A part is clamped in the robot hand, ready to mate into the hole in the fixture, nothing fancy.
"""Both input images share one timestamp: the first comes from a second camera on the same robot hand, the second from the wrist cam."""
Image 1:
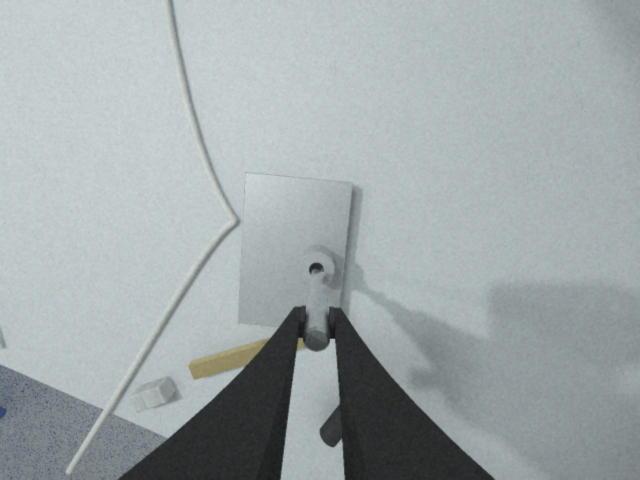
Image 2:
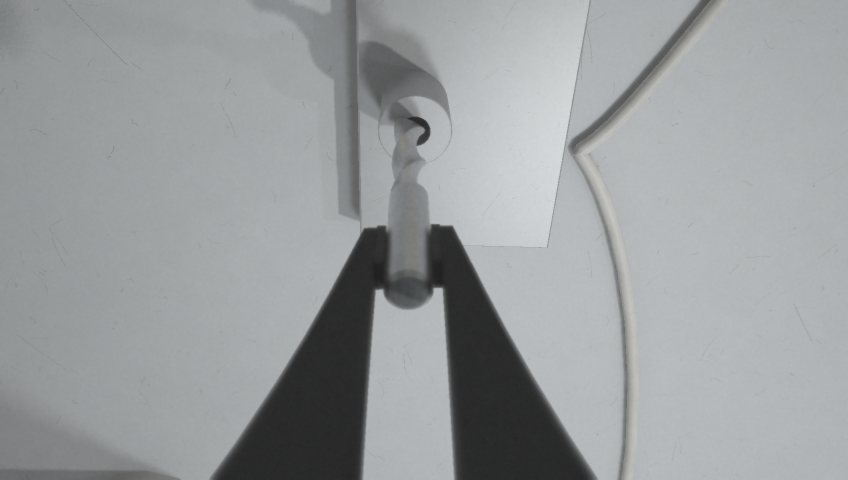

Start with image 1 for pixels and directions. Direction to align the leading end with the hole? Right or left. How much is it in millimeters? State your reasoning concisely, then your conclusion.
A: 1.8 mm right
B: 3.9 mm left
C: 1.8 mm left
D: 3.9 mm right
Leading end at (319, 273), hole at (316, 269)
Gap along the axis ≈ 1.1 mm
Pushed straight in, it lands at (319, 272)
Its miss has a component of 2.7 px right
Scale that way ≈ 1.53 px/mm
Offset = 2.7 / 1.53 = 1.8 mm
Answer: C
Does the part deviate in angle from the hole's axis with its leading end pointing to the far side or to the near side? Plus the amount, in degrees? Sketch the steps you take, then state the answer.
If it were straight, the part would be seen about 16° from end-on
It's seen about 15° from end-on
Its back end leans 16 - 15 = 1° to the near side, so its leading end points to the far side
Answer: far side, 1°
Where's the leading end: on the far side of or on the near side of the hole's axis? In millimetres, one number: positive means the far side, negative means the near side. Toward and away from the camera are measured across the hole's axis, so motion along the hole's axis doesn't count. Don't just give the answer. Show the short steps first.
Image 1: leading end at (319, 273), hole at (316, 269)
Image 2: leading end at (409, 126), hole at (415, 131)
Let g be the gap along the axis, d the offset away from image 1's camera, and s the offset to the right in image 1
s ≈ 1.8 mm
In image 1 it looks 2.3 mm out along the axis: 0.26 g + 0.97 d - 0.02 s = 2.3
In image 2 it looks -1.5 mm out along the axis: 0.36 g - 0.93 d = -1.5
Solving: g = 1.2 mm, d = 2.1 mm
Answer: +2.1
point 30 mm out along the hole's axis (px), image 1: (315, 284)
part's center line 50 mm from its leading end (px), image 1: (318, 301)
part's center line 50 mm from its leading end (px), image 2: (408, 200)
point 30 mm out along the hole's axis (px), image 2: (415, 170)
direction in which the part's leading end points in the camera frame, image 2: [-0.02, -0.53, 0.85]
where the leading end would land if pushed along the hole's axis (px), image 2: (409, 125)
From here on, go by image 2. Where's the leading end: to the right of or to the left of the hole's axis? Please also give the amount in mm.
left, 1.8 mm
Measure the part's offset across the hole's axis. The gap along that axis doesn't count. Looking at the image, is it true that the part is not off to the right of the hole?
Yes
